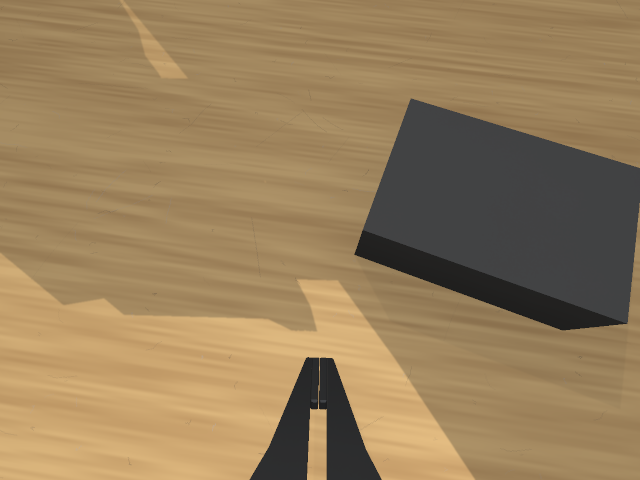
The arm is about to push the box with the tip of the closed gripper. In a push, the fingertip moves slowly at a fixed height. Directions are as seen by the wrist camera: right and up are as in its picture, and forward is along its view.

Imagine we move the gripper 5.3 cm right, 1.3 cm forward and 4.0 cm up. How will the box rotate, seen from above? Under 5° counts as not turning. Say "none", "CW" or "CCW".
none

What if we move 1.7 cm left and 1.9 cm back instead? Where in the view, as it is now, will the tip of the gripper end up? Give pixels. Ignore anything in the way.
[260, 385]

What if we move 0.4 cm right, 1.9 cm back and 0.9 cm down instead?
[332, 415]
